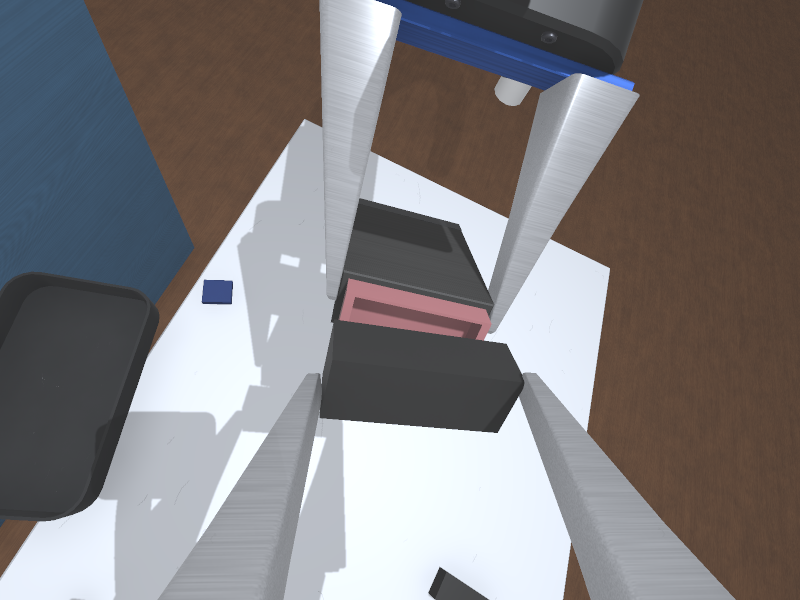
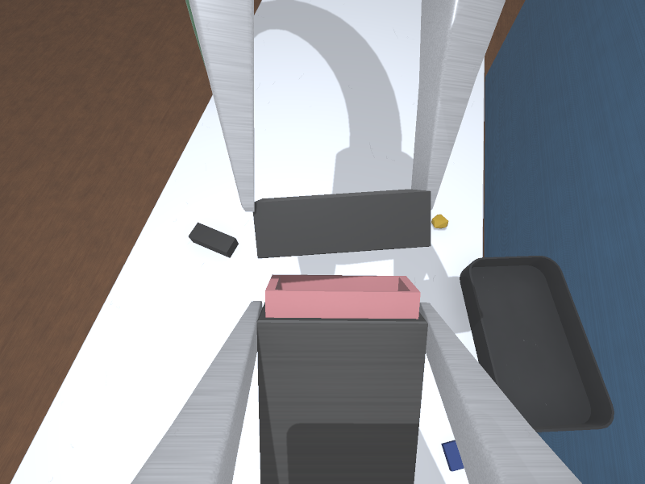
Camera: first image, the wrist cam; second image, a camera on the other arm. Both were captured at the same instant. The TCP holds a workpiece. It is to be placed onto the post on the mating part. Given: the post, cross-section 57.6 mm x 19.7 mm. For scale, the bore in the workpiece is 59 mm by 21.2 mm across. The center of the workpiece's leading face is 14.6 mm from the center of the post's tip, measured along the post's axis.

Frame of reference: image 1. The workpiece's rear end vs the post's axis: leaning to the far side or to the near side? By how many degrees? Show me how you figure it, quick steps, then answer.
If it were straight, the workpiece would be seen about 40° from end-on
It's seen about 43° from end-on
Its rear end leans 43 - 40 = 3° to the far side, so its leading end points to the near side
Answer: far side, 3°
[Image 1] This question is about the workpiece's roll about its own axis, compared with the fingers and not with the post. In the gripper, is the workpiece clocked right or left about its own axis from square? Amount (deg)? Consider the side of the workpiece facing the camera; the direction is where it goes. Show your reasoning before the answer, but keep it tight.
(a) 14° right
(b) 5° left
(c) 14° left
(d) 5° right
Across its leading end, its midline runs from [328, 347] to [493, 368]
Square in the fingers, that would run from [327, 364] to [498, 353]
So it's rolled about 14° right
Answer: a
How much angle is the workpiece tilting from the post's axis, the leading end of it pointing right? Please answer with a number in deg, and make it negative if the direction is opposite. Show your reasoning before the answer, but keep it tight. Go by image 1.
Leading end at [414, 358]
10 mm back along its center line: [419, 378]
If it were straight, that would be at [416, 377]
The difference has a component of 2.0 px right
At about 2.93 px/mm, that's 2.0 / 2.93 = 0.7 mm
Its rear end leans asin(0.7 / 10) = 4° that way, so its leading end points left
Answer: -4
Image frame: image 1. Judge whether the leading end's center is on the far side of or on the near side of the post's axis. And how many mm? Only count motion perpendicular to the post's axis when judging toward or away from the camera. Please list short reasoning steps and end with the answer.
Image 1: leading end at [414, 358], post at [413, 329]
Image 2: leading end at [341, 245], post at [341, 282]
Let g be the gap along the axis, d the offset away from image 1's camera, and s the offset to the right in image 1
s ≈ -0.8 mm
In image 1 it looks 10.5 mm out along the axis: 0.59 g + 0.81 d = 10.5
In image 2 it looks 14.6 mm out along the axis: 0.95 g + 0.29 d - 0.15 s = 14.6
Solving: g = 14.5 mm, d = 2.4 mm
Answer: far side, 2.4 mm
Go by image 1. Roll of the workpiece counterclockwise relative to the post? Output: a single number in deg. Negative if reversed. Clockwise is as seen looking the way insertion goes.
1
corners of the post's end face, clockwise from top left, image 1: [346, 292], [491, 324], [473, 362], [336, 334]
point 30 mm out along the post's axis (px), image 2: [343, 207]
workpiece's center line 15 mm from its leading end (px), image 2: [339, 208]
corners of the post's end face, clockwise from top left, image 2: [272, 274], [406, 276], [420, 292], [265, 290]
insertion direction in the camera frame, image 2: [-0.02, 0.98, 0.20]
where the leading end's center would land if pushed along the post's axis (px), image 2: [340, 280]
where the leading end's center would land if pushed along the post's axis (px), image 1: [412, 334]
